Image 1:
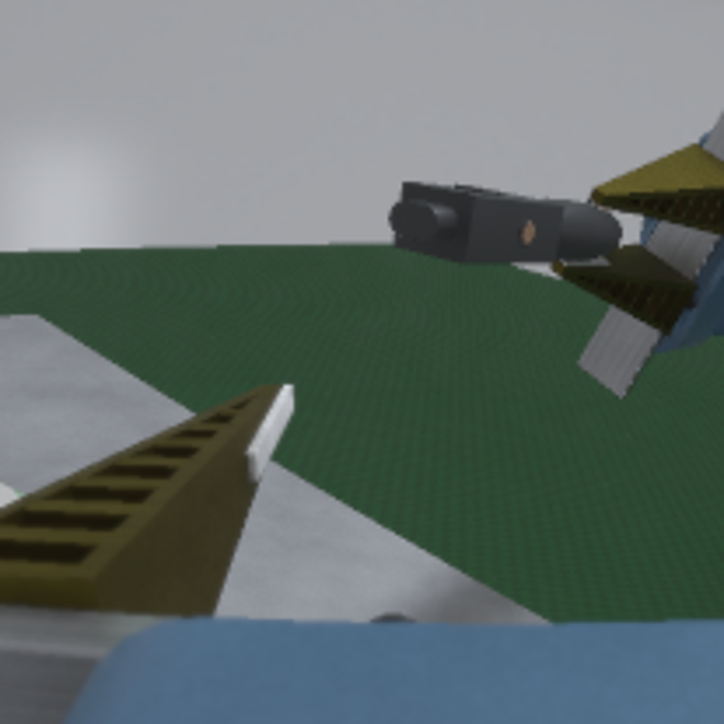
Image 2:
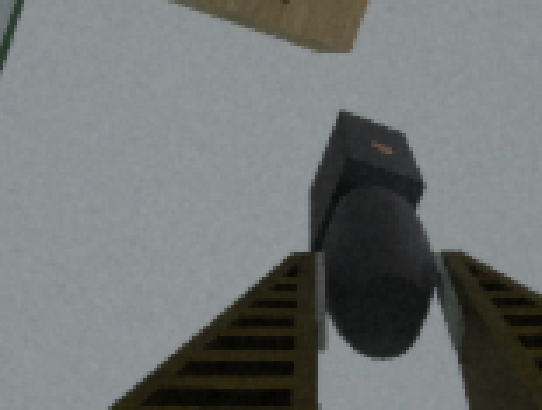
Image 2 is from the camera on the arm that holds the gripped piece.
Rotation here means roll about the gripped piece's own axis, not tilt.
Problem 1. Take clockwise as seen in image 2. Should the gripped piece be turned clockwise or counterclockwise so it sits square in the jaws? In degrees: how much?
21 deg counterclockwise
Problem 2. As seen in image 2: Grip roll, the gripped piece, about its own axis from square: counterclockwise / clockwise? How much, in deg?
21 deg clockwise
